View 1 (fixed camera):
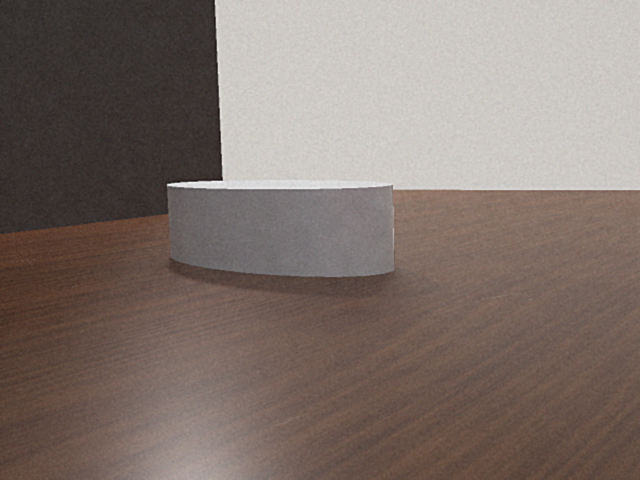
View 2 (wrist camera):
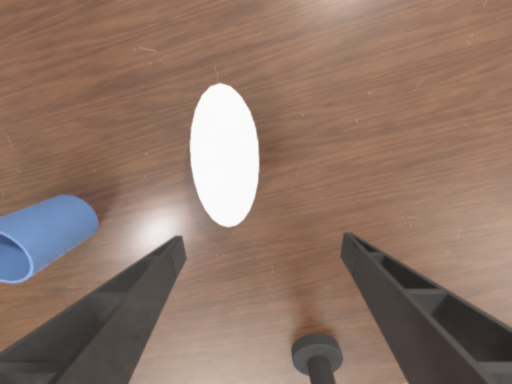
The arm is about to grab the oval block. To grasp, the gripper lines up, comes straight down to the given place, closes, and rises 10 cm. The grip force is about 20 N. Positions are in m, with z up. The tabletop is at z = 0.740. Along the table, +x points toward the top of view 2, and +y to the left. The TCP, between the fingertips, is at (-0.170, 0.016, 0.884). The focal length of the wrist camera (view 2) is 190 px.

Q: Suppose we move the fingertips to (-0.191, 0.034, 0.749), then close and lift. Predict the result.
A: A finger hits the oval block on the way in.

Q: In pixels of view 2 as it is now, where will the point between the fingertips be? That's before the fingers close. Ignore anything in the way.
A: (246, 194)

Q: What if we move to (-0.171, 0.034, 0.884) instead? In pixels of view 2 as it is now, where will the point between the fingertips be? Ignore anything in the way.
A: (230, 247)

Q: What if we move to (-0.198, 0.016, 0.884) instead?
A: (261, 284)
